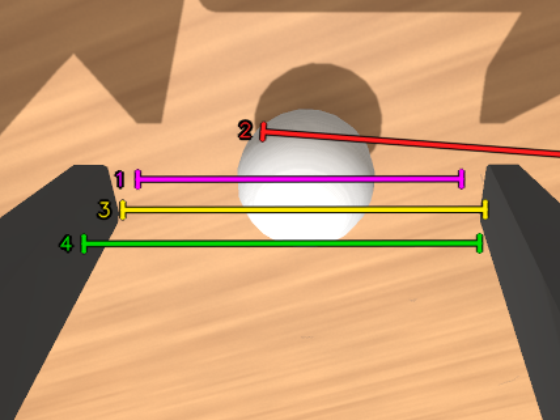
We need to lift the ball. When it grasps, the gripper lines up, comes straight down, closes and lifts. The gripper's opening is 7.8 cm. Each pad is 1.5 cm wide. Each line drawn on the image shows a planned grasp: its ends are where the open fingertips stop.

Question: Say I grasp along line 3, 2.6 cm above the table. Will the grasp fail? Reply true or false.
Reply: true
